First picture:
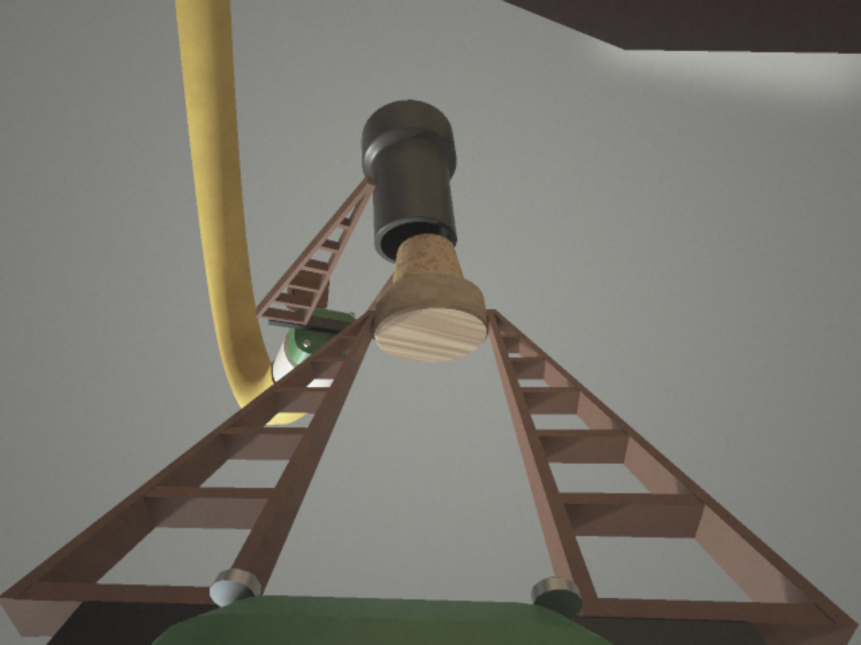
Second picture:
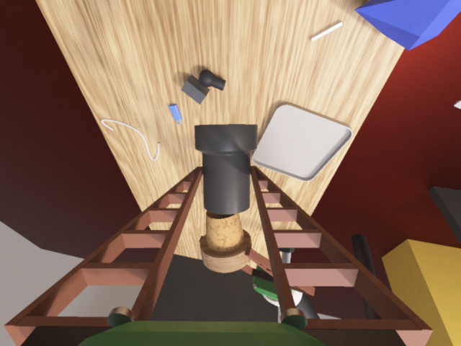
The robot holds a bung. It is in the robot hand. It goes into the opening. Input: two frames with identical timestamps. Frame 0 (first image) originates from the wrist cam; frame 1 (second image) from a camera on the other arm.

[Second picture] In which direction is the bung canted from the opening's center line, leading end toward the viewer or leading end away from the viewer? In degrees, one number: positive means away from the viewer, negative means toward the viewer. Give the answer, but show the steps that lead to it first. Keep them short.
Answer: Leading end at (221, 210)
30 mm back along its center line: (225, 241)
If it were straight, that would be at (222, 243)
The difference has a component of 1.7 px away from the viewer
At about 0.6 px/mm, that's 1.7 / 0.6 = 2.8 mm
Its back end leans asin(2.8 / 30) = 5° that way, so its leading end points toward the viewer
So: -5
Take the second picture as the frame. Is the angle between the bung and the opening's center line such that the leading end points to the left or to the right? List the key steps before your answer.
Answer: Leading end at (221, 210)
30 mm back along its center line: (225, 241)
If it were straight, that would be at (222, 243)
The difference has a component of 3.2 px to the right
At about 1.13 px/mm, that's 3.2 / 1.13 = 2.8 mm
Its back end leans asin(2.8 / 30) = 5° that way, so its leading end points to the left
So: left
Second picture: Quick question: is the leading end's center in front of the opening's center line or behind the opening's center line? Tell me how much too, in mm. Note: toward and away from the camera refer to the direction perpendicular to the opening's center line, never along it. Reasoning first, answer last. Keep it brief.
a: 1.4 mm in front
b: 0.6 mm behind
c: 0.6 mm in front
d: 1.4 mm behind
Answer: The second picture: leading end at (221, 210), opening at (226, 205)
The first picture: leading end at (426, 254), opening at (416, 244)
Let g be the gap along the axis, d the offset away from the second picture's camera, and s the offset to the right in the second picture
s ≈ -4.4 mm
In the second picture it looks 4.4 mm out along the axis: 0.94 g - 0.35 d = 4.4
In the first picture it looks 4.4 mm across the axis (right is positive): 0.57 d - 0.82 s = 4.4
Solving: g = 5.2 mm, d = 1.4 mm
So: d
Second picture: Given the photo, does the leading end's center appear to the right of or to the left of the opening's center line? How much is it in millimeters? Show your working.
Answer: Leading end at (221, 210), opening at (226, 205)
Gap along the axis ≈ 5.2 mm
Pushed straight in, it lands at (221, 205)
Its miss has a component of 5.2 px to the left
Scale that way ≈ 1.19 px/mm
Offset = 5.2 / 1.19 = 4.4 mm
So: 4.4 mm left
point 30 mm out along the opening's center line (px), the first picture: (420, 302)
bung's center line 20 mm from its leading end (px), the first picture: (428, 289)
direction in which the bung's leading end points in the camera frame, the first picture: [-0.05, -0.85, 0.52]
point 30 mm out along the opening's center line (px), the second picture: (227, 238)
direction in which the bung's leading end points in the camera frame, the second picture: [-0.10, -0.95, -0.30]
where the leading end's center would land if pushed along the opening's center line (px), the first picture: (425, 245)
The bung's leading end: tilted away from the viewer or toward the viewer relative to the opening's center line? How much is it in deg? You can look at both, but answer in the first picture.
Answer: 8 degrees away
